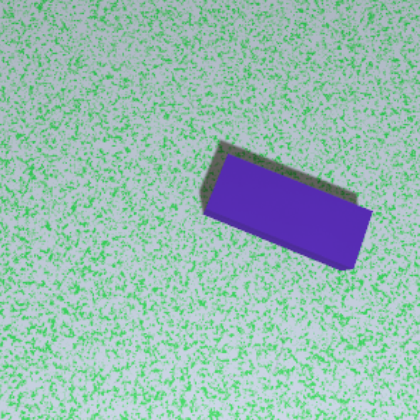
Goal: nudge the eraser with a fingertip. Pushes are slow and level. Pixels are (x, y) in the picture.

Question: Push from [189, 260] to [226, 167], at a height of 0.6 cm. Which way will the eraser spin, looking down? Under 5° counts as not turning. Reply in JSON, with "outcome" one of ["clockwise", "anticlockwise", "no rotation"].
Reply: {"outcome": "clockwise"}
